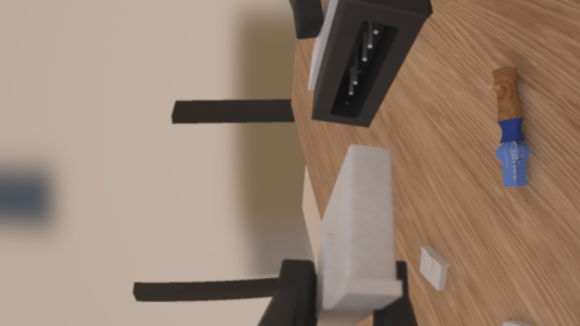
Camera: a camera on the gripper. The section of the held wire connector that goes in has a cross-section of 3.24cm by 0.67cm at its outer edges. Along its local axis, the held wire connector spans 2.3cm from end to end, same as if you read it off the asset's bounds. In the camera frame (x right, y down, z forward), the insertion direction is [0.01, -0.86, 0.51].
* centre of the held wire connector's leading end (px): (350, 192)
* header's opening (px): (359, 77)
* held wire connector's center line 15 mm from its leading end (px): (348, 269)
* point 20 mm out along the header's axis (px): (357, 161)
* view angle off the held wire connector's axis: 62°
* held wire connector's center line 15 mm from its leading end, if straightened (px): (348, 271)
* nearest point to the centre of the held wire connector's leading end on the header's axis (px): (357, 186)

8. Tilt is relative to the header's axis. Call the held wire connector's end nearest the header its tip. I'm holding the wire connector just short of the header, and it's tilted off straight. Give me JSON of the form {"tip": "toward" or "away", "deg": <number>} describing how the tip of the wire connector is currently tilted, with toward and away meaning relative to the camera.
{"tip": "away", "deg": 6}

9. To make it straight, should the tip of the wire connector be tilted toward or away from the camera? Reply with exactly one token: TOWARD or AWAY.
TOWARD

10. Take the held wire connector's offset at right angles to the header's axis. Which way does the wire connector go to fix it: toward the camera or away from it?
Toward the camera, 3 mm.

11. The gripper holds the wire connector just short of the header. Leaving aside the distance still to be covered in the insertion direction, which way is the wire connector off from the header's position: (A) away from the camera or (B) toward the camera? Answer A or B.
A

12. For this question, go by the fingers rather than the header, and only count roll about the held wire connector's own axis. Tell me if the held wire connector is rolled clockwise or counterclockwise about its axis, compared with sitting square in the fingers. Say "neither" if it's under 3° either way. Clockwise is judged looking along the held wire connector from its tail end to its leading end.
clockwise

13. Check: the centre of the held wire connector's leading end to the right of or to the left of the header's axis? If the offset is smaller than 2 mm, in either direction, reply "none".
none

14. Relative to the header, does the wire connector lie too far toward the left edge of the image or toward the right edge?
It lies too far toward the left edge.

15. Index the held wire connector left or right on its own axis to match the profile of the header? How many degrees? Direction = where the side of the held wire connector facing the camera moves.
1° right

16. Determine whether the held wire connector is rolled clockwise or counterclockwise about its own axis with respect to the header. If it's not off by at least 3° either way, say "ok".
ok
